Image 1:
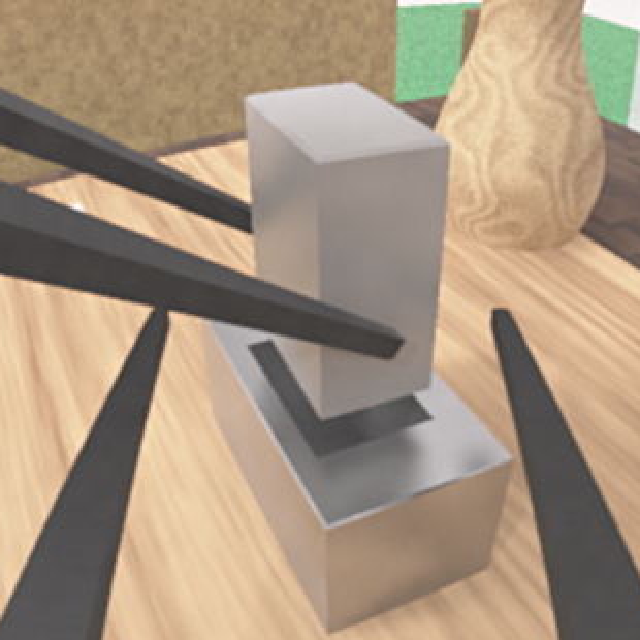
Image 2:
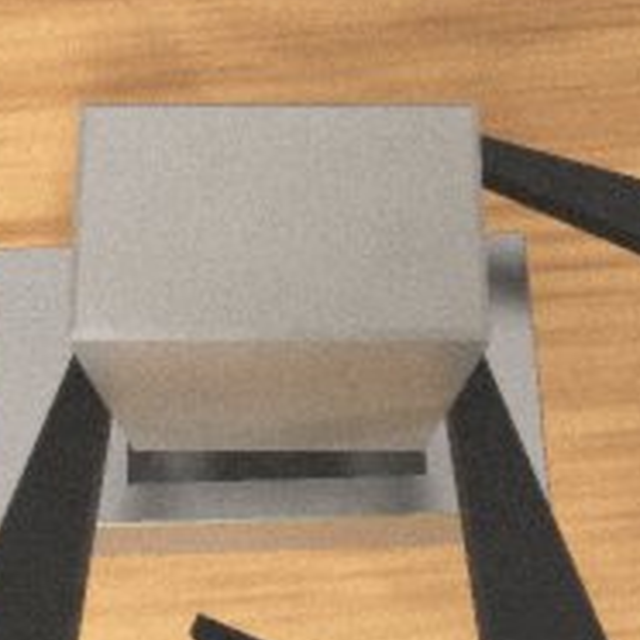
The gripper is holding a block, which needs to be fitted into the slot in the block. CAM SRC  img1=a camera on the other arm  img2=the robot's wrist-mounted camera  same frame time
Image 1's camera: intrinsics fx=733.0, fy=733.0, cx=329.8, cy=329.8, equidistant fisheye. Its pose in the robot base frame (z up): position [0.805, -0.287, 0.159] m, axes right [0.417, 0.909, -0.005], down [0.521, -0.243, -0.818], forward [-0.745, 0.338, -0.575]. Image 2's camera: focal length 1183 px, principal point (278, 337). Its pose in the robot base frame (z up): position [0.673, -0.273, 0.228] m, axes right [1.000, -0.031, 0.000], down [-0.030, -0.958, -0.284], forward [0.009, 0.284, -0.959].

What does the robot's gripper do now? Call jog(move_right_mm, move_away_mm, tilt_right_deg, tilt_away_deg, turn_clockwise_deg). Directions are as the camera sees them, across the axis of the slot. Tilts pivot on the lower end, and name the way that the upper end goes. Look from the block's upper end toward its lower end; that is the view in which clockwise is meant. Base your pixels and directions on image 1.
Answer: jog(-1.1, 0.2, 0, 0, -2)
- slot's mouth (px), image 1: (334, 380)
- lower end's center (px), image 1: (338, 353)
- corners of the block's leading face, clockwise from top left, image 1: (263, 321), (350, 300), (424, 390), (323, 419)
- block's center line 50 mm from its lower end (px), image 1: (339, 162)
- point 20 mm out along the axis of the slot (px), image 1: (334, 314)
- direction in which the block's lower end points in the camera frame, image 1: [0.01, 0.82, 0.57]
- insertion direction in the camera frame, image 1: [0.01, 0.82, 0.57]
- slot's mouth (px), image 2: (274, 385)
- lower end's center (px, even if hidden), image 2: (278, 365)
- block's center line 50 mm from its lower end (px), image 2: (278, 251)
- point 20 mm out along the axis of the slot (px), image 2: (274, 351)
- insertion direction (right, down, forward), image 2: [0.00, 0.28, 0.96]
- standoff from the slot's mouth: 8.6 mm
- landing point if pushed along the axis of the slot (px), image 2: (278, 379)
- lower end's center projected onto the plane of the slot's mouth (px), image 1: (338, 380)
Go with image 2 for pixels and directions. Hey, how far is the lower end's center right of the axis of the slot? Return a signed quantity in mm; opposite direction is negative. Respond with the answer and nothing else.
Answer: 0.7
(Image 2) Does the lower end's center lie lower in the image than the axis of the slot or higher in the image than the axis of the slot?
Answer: higher
